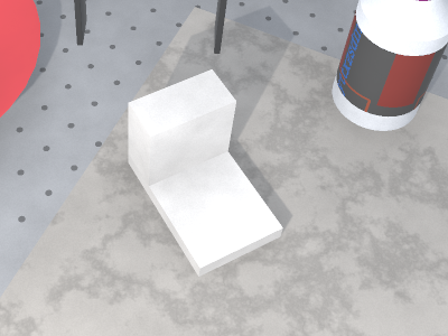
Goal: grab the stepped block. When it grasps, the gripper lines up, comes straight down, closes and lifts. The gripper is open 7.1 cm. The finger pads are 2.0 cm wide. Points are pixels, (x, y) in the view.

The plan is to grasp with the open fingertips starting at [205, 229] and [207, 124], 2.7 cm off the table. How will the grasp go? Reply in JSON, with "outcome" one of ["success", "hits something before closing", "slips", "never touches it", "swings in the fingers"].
{"outcome": "hits something before closing"}
